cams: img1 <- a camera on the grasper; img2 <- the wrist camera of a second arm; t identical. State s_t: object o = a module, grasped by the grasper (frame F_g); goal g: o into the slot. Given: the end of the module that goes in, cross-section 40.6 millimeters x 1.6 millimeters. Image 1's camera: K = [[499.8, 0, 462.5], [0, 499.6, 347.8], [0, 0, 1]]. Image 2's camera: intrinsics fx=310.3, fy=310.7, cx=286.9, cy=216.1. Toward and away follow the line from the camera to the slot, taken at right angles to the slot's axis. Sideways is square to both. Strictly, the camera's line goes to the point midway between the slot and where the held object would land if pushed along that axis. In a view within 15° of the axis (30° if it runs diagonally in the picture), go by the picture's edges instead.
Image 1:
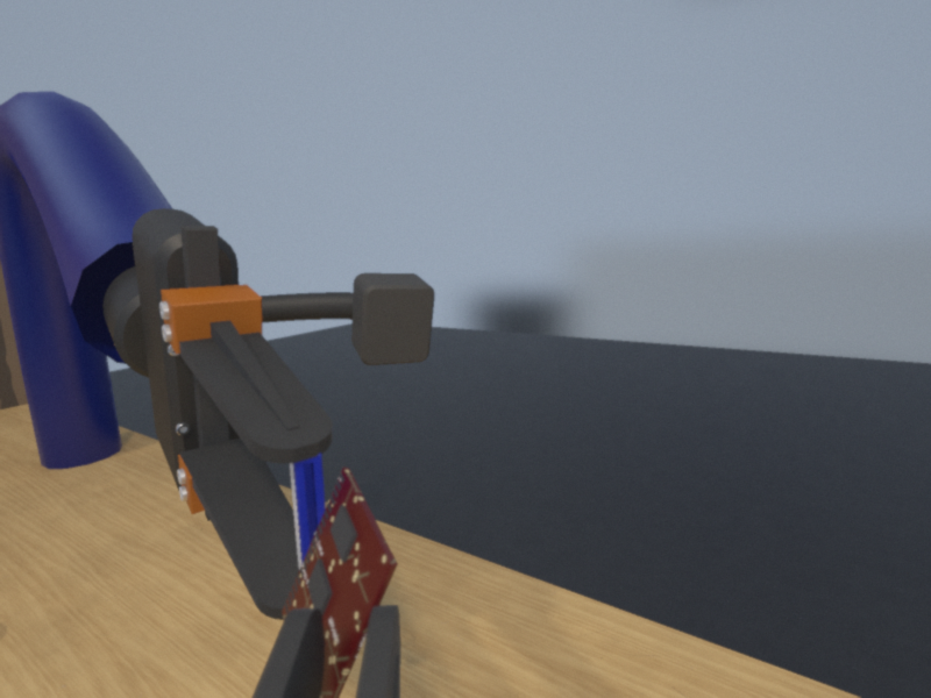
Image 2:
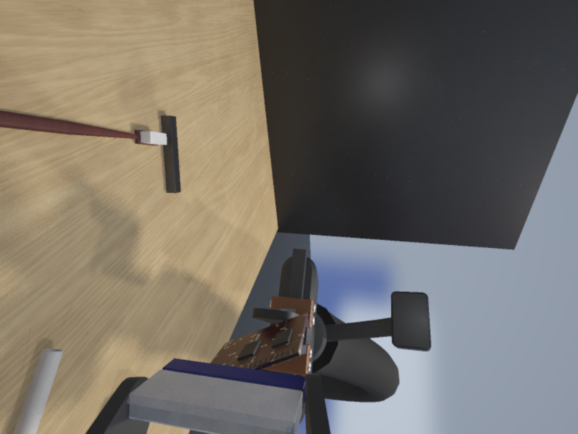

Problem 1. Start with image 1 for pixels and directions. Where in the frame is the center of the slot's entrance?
(314, 538)
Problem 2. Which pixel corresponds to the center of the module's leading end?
(315, 539)
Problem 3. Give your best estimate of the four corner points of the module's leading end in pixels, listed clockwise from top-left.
(342, 467), (348, 468), (288, 610), (282, 610)
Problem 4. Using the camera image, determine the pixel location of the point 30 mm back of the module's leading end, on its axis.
(342, 629)
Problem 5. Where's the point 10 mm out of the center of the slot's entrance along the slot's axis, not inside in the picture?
(320, 561)
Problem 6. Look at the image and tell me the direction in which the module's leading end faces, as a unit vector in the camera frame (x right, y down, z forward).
[-0.43, -0.26, 0.86]
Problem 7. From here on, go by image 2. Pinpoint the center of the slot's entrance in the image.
(237, 376)
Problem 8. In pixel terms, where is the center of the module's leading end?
(243, 373)
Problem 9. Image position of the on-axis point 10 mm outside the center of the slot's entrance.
(247, 362)
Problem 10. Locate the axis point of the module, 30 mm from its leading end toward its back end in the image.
(262, 336)
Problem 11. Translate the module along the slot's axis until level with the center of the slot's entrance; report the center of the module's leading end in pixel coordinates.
(240, 377)
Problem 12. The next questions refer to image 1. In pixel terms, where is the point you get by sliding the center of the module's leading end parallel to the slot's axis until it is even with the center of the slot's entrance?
(313, 534)
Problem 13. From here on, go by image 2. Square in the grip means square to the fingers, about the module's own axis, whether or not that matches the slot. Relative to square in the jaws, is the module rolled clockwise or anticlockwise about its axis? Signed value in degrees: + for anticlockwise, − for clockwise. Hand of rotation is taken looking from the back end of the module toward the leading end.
-27
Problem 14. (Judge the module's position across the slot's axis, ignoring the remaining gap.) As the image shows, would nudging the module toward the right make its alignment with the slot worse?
Yes
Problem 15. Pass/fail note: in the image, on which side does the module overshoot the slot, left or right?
Right
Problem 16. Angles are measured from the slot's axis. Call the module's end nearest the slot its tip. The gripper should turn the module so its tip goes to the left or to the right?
So the tip goes to the left.
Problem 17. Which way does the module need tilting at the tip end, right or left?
Left
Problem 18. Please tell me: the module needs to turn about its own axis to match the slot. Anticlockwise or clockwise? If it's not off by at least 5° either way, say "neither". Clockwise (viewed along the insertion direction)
anticlockwise
